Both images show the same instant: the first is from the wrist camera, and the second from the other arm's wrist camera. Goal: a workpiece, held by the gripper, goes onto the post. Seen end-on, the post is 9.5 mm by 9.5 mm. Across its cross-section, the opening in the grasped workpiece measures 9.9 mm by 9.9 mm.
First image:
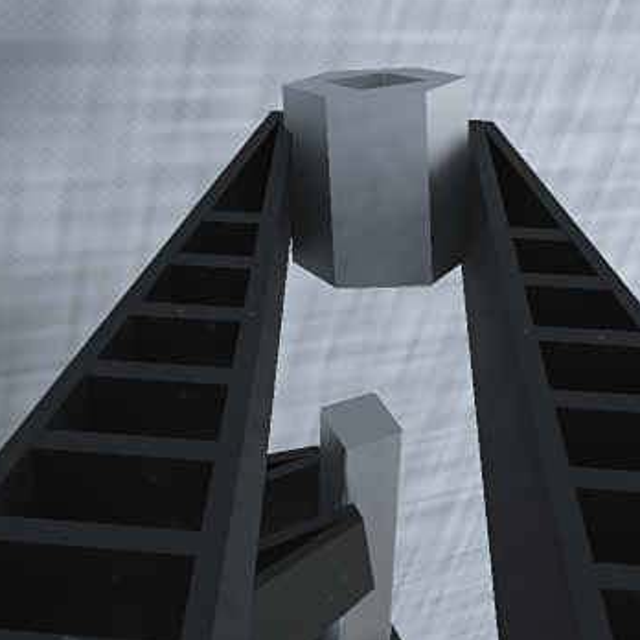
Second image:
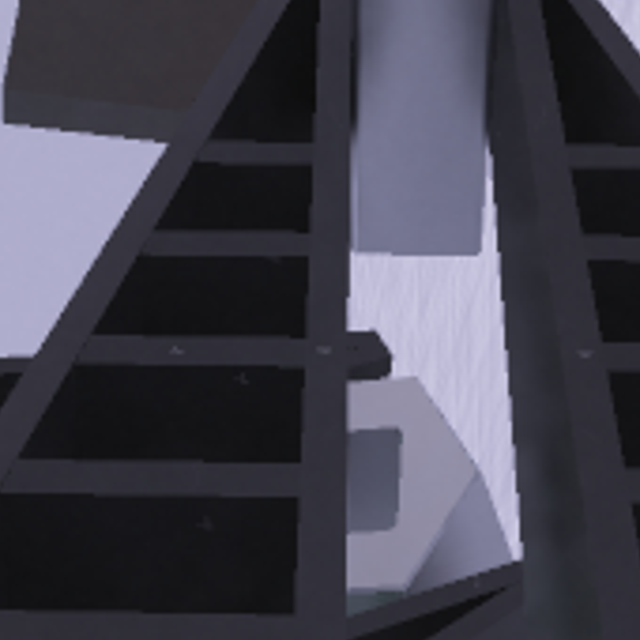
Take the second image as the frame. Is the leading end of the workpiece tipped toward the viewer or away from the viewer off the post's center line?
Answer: Toward

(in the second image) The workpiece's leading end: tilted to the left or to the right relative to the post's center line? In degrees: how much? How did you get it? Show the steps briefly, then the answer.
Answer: Leading end at (341, 481)
10 mm back along its center line: (371, 547)
If it were straight, that would be at (341, 554)
The difference has a component of 29.6 px to the right
At about 11.66 px/mm, that's 29.6 / 11.66 = 2.5 mm
Its rear end leans asin(2.5 / 10) = 14° that way, so its leading end points to the left
Answer: 14° left

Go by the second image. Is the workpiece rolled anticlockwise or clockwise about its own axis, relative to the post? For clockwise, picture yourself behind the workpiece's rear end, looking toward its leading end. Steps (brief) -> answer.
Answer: Across its leading end, its midline runs from (215, 492) to (472, 470)
Matched to the post, that would run from (214, 499) to (472, 463)
So it's rolled about 4° anticlockwise
Answer: Anticlockwise

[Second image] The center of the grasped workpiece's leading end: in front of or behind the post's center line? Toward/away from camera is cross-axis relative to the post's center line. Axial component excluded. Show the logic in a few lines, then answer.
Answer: The second image: leading end at (341, 481), post at (414, 207)
The first image: leading end at (381, 260), post at (360, 419)
Let g be the gap along the axis, d the offset away from the second image's camera, and s the offset to the right in the second image
s ≈ -5.3 mm
In the second image it looks 22.7 mm out along the axis: 0.7 g - 0.72 d - 0.02 s = 22.7
In the first image it looks 20.1 mm out along the axis: 0.74 g + 0.33 d + 0.59 s = 20.1
Solving: g = 31.7 mm, d = -0.6 mm
Answer: In front
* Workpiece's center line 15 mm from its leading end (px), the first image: (376, 149)
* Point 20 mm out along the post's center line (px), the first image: (365, 310)
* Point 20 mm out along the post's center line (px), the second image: (408, 384)
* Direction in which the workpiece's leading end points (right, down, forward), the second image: [-0.26, -0.73, -0.62]
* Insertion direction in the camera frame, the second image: [-0.01, -0.79, -0.61]
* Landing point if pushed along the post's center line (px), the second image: (343, 213)
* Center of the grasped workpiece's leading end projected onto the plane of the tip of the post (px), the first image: (373, 444)

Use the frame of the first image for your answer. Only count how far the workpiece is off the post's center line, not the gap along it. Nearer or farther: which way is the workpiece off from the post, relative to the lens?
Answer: Nearer

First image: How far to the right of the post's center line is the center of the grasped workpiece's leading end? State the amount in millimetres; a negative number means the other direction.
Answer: 1.9

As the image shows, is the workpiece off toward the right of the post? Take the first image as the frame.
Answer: Yes
